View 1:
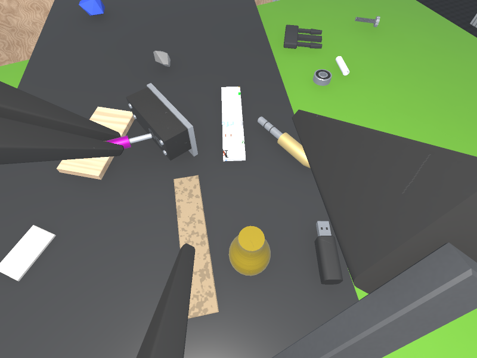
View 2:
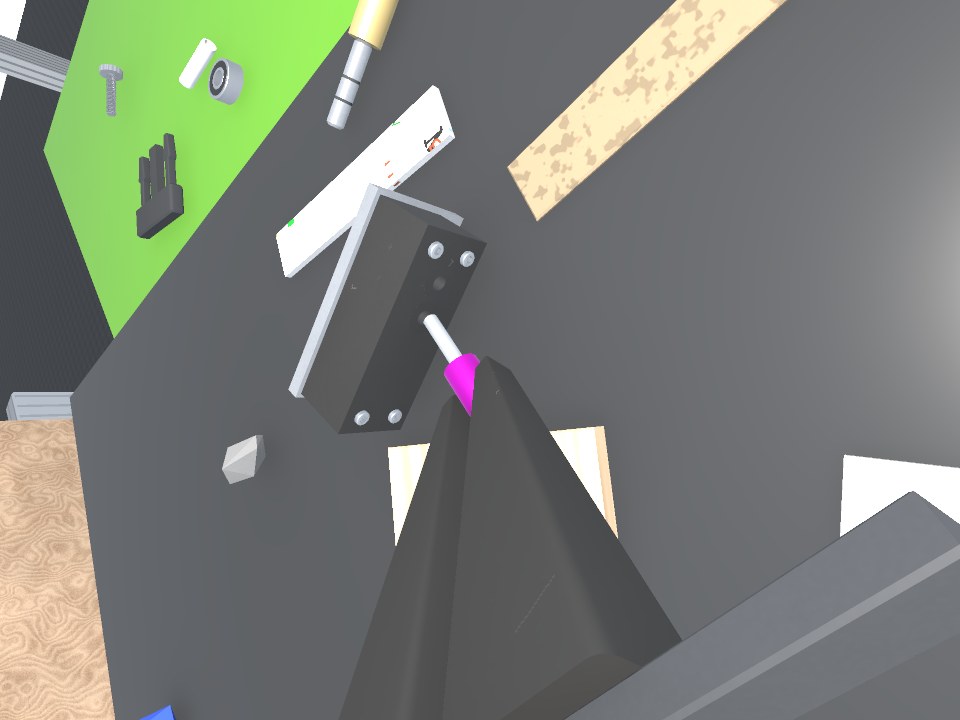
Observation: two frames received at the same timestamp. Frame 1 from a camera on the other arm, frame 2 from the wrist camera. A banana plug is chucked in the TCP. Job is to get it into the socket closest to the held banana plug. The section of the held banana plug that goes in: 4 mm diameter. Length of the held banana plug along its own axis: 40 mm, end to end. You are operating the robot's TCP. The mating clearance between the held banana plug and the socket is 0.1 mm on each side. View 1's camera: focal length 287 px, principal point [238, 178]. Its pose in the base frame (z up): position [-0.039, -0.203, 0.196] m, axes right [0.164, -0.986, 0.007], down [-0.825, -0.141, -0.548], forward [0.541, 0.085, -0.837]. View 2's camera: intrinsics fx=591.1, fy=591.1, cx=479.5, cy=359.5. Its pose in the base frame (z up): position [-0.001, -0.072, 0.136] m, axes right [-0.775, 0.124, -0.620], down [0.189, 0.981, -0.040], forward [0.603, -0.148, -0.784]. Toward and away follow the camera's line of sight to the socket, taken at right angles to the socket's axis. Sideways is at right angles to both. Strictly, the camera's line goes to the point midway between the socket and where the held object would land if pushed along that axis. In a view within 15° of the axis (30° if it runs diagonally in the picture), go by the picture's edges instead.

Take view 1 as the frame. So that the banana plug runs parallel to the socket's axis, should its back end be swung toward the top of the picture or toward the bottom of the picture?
down

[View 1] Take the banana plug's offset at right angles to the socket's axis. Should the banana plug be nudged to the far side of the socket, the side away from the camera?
No

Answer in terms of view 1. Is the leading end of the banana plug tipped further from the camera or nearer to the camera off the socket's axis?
nearer

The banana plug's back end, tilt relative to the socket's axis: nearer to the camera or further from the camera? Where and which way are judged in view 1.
further
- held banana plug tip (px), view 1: [151, 135]
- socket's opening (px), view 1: [152, 133]
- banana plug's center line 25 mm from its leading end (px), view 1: [120, 143]
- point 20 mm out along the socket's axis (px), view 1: [129, 145]
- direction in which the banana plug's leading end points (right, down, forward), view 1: [0.92, -0.30, 0.26]
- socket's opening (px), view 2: [423, 317]
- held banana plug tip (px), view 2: [429, 318]
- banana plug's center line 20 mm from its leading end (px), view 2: [464, 372]
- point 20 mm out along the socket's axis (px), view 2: [472, 355]
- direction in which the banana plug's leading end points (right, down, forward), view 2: [-0.49, -0.72, 0.49]
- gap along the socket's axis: 0.7 mm
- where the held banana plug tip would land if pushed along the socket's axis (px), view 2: [427, 317]
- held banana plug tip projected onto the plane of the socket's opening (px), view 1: [152, 135]

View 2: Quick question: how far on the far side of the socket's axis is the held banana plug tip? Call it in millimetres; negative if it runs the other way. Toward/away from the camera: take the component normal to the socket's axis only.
+1.1

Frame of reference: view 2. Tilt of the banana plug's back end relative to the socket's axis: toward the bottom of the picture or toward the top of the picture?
down
